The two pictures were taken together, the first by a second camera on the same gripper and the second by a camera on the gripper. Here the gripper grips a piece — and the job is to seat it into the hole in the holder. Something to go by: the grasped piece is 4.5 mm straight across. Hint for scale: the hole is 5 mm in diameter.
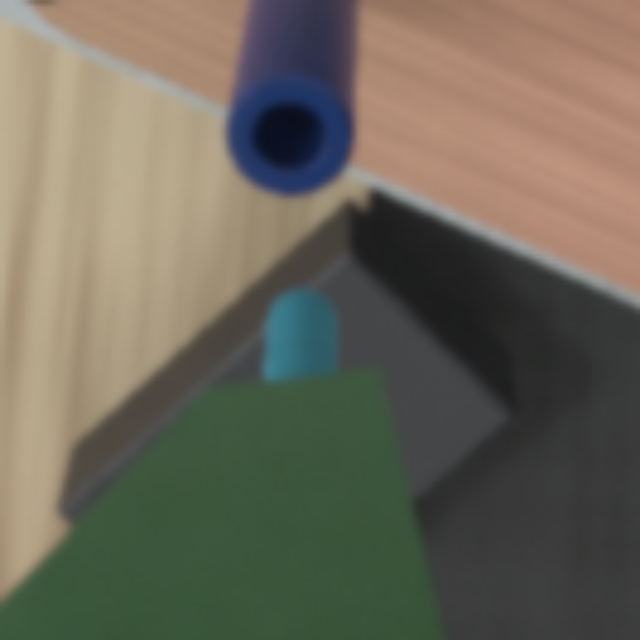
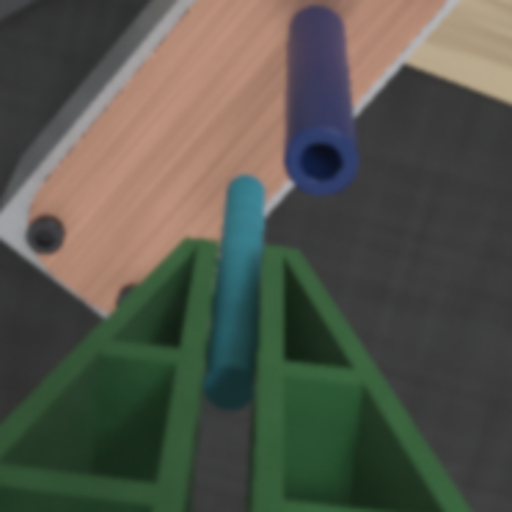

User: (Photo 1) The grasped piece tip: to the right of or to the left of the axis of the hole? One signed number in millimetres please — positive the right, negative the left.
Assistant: 2.0
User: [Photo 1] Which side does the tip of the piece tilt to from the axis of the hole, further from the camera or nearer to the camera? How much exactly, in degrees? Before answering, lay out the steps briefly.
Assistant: If it were straight, the piece would be seen about 27° from end-on
It's seen about 27° from end-on
Its rear end leans 27 - 27 = 0°
Final answer: 0°
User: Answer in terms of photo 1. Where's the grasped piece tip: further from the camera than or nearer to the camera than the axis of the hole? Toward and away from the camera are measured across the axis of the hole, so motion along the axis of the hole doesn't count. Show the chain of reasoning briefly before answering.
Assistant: Photo 1: tip at [302, 321], hole at [289, 137]
Photo 2: tip at [245, 192], hole at [320, 162]
Let g be the gap along the axis, d the offset away from photo 1's camera, and s the offset to the right in photo 1
s ≈ 2.0 mm
In photo 1 it looks 11.5 mm out along the axis: 0.39 g + 0.92 d - 0.02 s = 11.5
In photo 2 it looks 3.2 mm out along the axis: 0.45 g - 0.33 d + 0.83 s = 3.2
Solving: g = 9.6 mm, d = 8.5 mm
Final answer: further
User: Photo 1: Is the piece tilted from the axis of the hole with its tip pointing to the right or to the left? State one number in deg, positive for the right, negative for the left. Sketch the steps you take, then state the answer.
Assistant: Tip at [302, 321]
10 mm back along its center line: [300, 399]
If it were straight, that would be at [296, 400]
The difference has a component of 3.8 px to the right
At about 16.49 px/mm, that's 3.8 / 16.49 = 0.2 mm
Its rear end leans asin(0.2 / 10) = 1° that way, so its tip points to the left
Final answer: -1
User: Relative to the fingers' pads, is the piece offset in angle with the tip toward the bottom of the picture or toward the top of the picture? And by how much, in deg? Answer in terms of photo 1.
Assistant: 0°
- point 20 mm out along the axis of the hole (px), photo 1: [275, 270]
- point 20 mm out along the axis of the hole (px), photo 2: [324, 251]
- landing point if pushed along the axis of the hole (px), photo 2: [249, 153]
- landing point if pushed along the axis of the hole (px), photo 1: [307, 255]
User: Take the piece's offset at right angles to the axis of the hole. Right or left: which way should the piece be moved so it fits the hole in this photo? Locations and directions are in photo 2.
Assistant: right
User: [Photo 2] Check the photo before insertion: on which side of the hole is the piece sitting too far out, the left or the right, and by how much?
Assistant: The left, 8.7 mm
